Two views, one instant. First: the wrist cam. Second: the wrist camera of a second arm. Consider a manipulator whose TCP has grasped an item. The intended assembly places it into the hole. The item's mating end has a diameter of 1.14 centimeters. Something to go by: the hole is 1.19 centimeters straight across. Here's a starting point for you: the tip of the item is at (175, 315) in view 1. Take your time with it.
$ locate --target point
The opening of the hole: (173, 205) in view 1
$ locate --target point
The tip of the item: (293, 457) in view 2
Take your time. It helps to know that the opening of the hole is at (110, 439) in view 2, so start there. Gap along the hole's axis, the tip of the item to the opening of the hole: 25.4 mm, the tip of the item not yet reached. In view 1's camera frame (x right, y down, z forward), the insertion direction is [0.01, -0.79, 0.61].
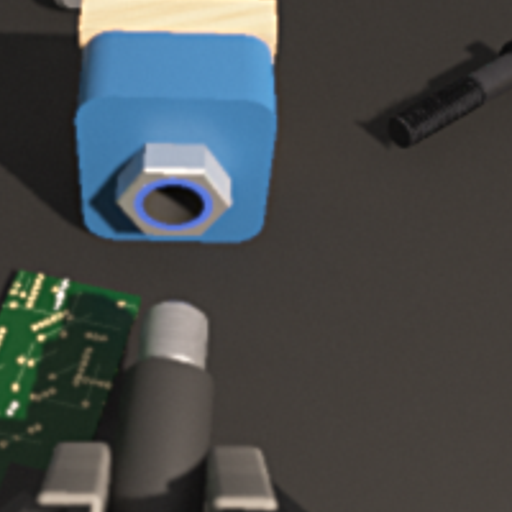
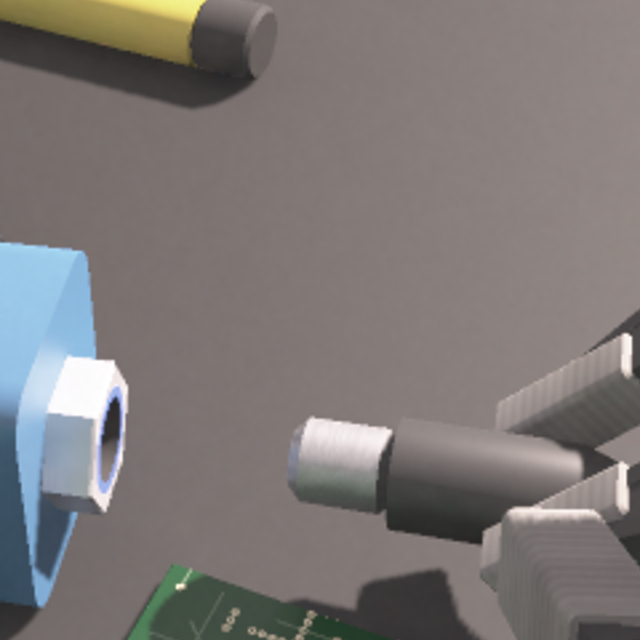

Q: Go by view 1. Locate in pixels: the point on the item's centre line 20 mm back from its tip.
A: (165, 414)
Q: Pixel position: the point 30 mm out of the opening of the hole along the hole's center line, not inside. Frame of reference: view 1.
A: (170, 337)
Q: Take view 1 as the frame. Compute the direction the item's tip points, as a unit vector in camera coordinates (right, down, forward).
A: [0.08, -0.77, 0.64]
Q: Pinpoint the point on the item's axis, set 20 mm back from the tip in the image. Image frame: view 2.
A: (441, 480)
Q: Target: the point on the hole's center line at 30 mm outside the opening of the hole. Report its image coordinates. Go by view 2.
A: (326, 467)
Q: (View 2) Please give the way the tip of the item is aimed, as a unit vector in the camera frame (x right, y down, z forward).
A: [-0.96, -0.11, 0.28]
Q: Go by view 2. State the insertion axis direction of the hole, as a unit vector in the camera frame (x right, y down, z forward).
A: [-0.98, -0.10, 0.20]
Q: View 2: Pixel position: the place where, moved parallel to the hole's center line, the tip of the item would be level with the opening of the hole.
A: (111, 434)
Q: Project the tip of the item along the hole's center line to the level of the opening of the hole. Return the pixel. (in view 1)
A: (178, 204)
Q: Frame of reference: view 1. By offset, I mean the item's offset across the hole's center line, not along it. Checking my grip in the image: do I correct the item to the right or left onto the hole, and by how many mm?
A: Left, 0.9 mm
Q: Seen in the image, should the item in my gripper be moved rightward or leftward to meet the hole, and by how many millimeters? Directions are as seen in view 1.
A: Leftward, 0.9 mm
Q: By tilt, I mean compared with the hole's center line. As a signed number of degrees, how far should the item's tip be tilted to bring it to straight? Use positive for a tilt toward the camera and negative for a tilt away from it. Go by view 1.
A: +2.2°
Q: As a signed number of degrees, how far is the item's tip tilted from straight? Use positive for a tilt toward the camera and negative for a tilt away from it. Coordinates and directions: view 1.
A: -2.2°
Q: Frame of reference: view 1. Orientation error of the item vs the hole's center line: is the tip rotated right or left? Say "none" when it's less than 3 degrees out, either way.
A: Right
